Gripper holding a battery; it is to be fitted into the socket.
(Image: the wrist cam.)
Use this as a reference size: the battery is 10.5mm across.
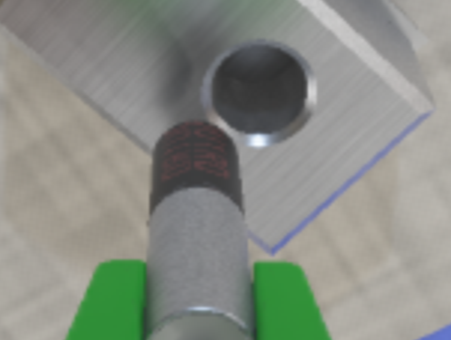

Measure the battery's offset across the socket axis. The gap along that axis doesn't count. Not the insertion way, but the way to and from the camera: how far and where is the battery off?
4.4 mm too far from the camera
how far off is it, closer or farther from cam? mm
farther, 4.4 mm
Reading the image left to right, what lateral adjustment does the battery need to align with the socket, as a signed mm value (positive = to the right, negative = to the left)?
+8.1 mm
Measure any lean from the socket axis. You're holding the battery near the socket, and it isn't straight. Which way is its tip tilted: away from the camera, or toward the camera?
away
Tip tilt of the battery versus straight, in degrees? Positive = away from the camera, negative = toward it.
+2.0°
